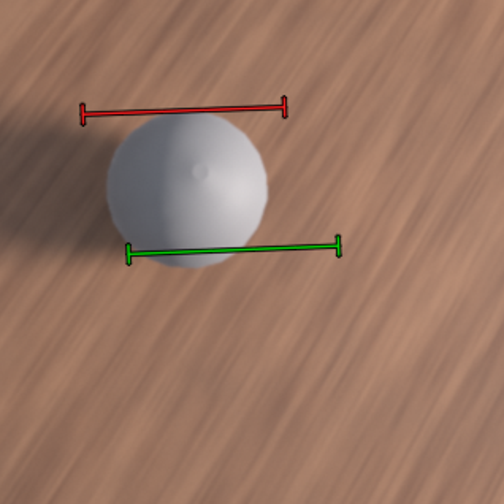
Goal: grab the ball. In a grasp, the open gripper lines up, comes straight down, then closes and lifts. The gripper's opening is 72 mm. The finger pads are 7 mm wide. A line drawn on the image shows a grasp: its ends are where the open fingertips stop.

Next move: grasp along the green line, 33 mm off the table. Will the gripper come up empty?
Yes
